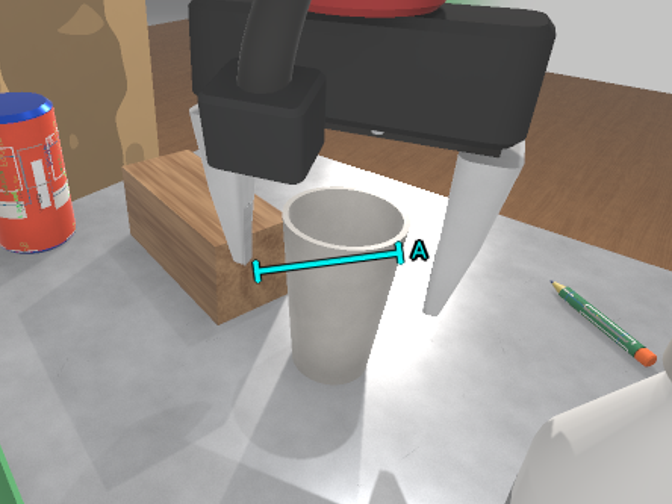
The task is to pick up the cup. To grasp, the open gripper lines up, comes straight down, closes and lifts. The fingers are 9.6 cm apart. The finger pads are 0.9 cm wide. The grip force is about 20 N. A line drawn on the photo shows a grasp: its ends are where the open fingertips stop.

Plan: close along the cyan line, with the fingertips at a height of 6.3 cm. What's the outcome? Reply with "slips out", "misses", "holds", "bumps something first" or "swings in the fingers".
holds
